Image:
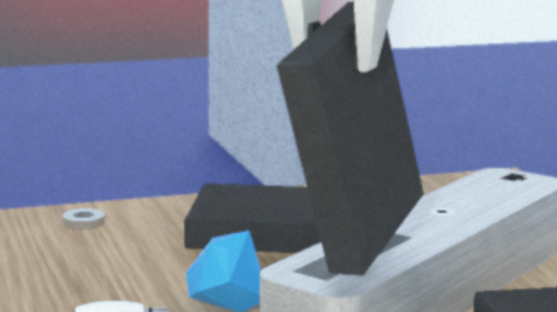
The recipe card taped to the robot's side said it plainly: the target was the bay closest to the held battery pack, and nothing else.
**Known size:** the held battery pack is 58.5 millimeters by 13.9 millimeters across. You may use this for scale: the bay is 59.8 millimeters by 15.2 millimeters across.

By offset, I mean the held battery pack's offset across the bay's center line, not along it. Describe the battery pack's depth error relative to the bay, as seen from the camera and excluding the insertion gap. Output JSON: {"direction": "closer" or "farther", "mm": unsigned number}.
{"direction": "closer", "mm": 3.5}

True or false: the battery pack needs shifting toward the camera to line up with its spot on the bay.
False

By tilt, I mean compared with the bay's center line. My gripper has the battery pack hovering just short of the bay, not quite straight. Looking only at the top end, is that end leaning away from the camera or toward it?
Toward the camera.

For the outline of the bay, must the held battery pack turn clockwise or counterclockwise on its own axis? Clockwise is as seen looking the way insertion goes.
clockwise

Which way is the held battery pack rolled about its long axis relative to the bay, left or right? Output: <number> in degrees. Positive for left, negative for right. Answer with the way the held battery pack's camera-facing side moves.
-8

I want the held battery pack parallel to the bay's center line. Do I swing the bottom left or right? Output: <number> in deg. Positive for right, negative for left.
-13

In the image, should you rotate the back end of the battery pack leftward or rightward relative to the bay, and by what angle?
Rightward, 13°

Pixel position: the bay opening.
(354, 253)

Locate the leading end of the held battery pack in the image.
(379, 234)

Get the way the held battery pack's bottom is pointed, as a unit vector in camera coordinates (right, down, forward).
[0.24, 0.92, 0.31]

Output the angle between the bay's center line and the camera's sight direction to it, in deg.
71°

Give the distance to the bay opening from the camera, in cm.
47.1 cm

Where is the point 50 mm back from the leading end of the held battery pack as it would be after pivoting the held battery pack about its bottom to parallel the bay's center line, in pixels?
(382, 101)

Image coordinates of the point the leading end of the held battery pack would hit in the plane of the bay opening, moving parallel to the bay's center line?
(378, 257)

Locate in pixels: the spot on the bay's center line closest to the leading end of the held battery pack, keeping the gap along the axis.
(355, 230)
